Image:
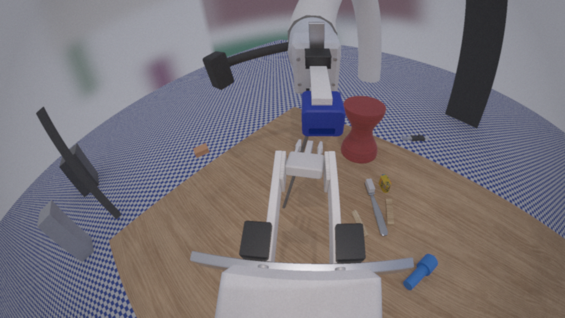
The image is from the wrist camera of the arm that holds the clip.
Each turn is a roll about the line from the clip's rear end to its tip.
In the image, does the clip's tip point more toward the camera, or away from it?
Away
